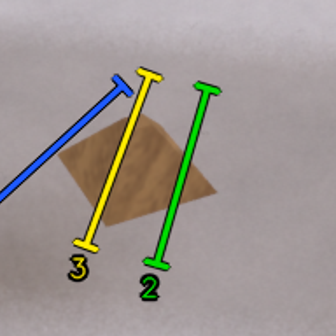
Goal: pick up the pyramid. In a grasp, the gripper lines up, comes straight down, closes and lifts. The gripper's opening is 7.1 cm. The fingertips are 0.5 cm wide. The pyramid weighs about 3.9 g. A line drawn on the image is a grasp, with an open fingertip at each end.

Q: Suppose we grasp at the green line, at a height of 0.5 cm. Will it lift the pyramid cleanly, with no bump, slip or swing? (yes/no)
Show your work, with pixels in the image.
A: Open fingertips: [156, 264] and [207, 88]
Way in: clear.
The fingers overlap it by 0.5 cm from their tips.
They meet a corner or a slope.
That's too steep for friction to hold.
Answer: no
